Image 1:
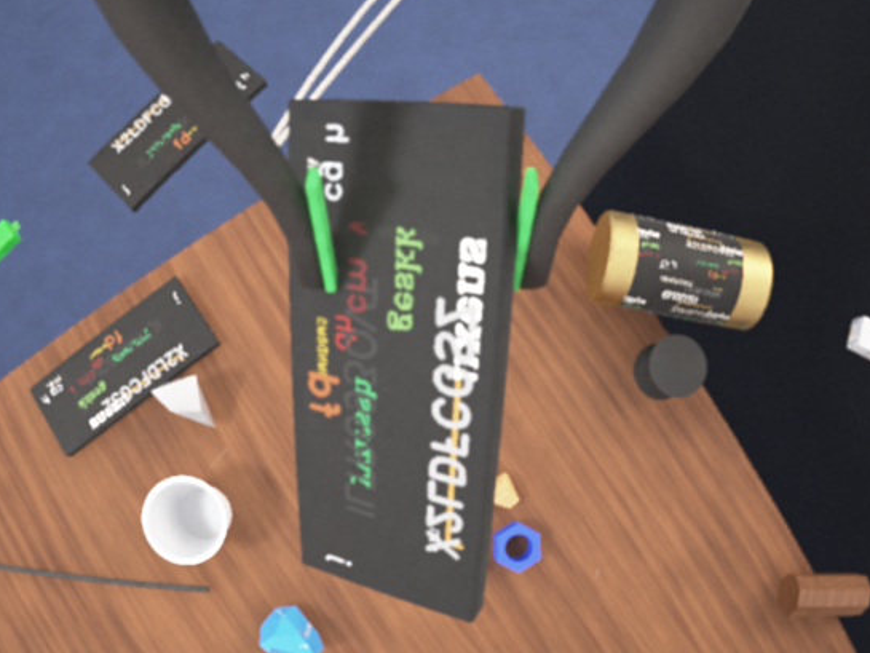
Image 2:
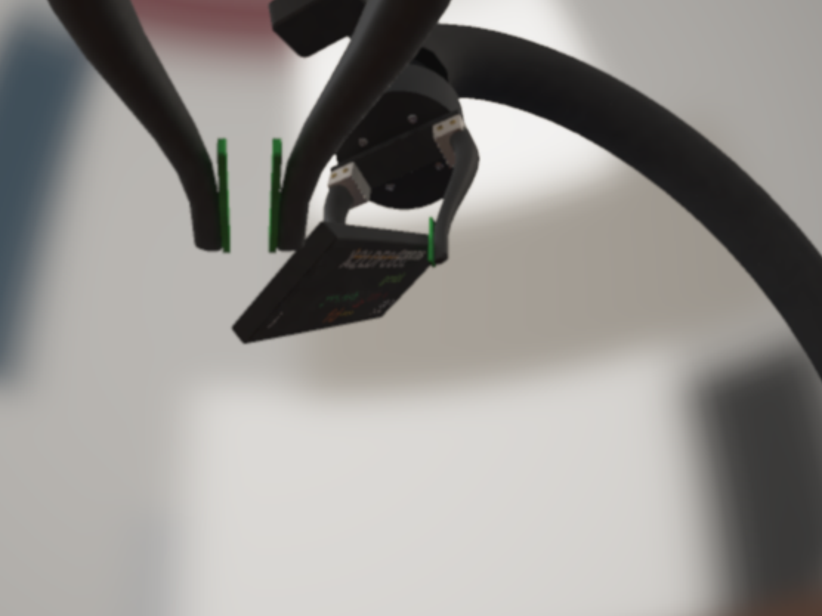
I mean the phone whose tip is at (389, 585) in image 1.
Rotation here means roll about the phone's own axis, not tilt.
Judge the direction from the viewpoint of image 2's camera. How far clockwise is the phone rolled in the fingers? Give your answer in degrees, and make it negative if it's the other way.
-25.5
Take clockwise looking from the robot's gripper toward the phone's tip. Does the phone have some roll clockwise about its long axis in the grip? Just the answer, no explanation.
yes
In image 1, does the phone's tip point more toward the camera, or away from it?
away
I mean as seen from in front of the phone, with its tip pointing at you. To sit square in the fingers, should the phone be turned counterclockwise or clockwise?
clockwise
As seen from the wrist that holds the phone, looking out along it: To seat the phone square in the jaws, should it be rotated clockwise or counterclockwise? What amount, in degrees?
counterclockwise, 25.5 deg
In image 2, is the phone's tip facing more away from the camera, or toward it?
toward
